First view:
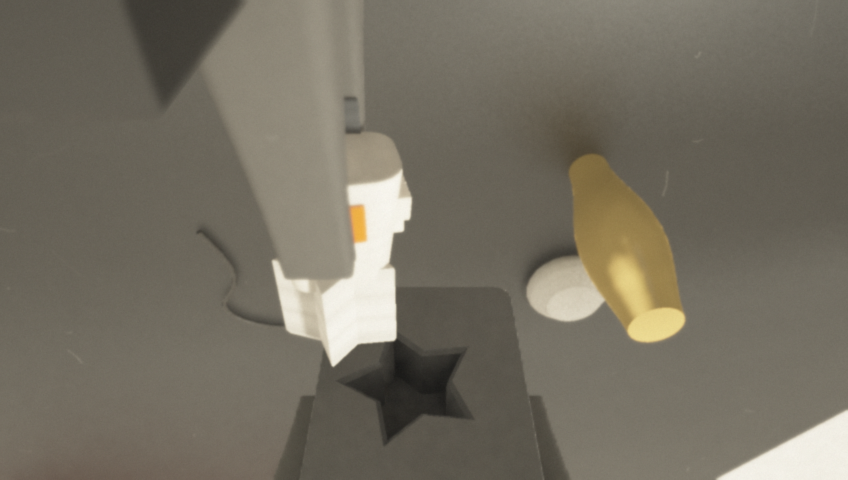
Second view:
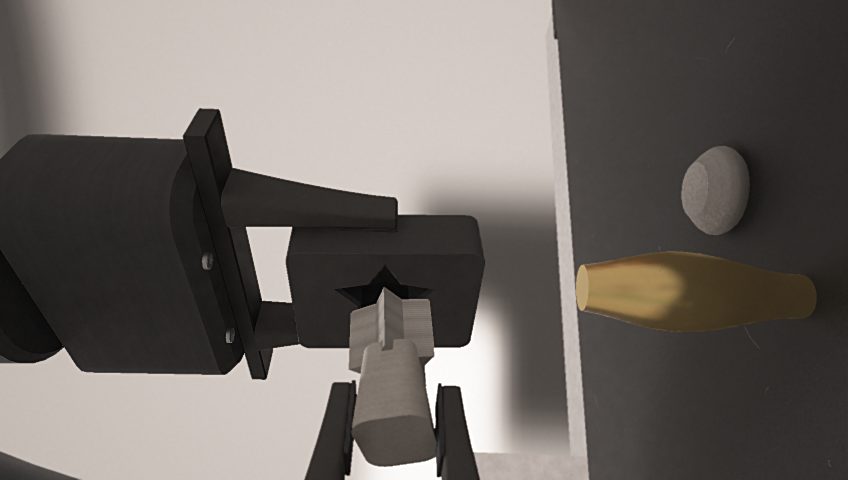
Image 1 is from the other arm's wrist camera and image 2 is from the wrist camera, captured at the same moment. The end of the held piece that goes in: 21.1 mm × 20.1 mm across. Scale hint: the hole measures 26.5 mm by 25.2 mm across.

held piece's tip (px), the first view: (345, 324)
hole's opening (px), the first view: (410, 380)
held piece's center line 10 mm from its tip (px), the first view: (340, 286)
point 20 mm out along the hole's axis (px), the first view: (409, 315)
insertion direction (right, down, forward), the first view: [0.00, 0.78, 0.63]
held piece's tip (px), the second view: (392, 312)
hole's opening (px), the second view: (385, 300)
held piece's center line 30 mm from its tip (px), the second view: (395, 415)
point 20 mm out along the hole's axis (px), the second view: (384, 355)
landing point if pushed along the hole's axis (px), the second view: (392, 271)
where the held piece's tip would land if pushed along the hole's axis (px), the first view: (351, 372)
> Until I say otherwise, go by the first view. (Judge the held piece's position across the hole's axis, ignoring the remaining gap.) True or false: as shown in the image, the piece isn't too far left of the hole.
False
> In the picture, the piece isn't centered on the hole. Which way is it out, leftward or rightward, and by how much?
Leftward, 12.4 mm
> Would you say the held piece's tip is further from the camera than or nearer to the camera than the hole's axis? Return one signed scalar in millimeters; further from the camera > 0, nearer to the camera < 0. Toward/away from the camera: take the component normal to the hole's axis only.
3.5
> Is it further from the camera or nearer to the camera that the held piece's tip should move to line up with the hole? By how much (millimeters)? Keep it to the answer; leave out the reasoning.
nearer, 3.5 mm
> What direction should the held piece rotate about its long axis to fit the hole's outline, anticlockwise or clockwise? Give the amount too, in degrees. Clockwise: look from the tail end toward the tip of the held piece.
clockwise, 13°
